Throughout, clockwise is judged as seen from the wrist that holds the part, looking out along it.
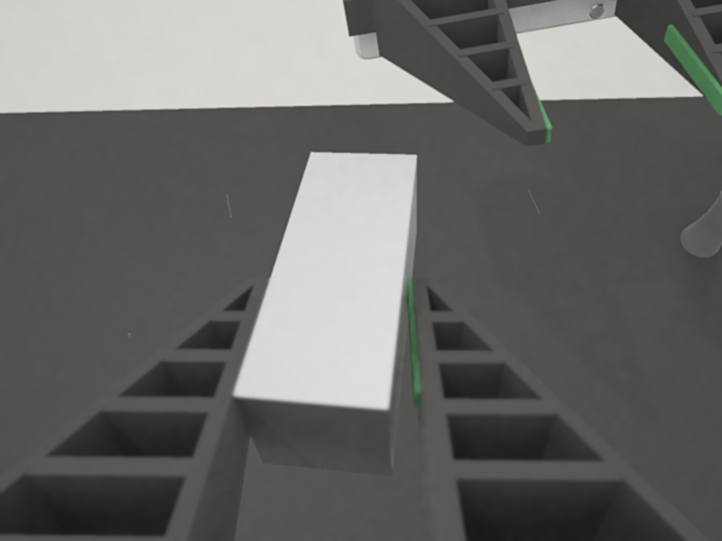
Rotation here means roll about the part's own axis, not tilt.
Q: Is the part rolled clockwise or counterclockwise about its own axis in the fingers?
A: counterclockwise

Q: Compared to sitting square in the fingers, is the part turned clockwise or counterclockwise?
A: counterclockwise
